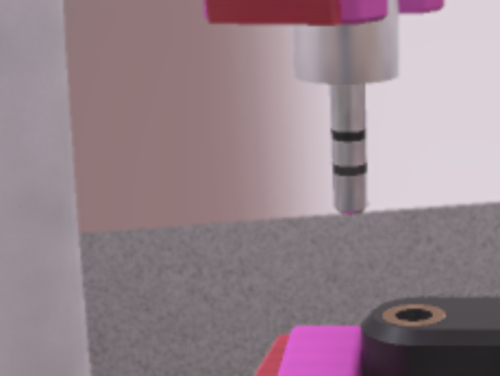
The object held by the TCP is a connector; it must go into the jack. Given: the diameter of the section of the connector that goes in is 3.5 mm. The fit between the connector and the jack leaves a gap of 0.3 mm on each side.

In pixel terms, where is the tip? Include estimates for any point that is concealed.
(351, 211)

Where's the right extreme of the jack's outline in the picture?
(433, 314)

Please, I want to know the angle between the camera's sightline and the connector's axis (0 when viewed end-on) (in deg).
73°

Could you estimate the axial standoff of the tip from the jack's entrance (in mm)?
12.0 mm

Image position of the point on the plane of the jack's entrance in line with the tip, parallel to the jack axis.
(354, 321)

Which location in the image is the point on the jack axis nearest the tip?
(412, 206)

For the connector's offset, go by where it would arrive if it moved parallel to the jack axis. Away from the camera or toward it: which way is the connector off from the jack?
toward

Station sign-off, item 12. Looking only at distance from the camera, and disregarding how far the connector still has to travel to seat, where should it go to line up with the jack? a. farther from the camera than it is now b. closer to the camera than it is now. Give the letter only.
a

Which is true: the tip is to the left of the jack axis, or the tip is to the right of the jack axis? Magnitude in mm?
Left, 6.3 mm
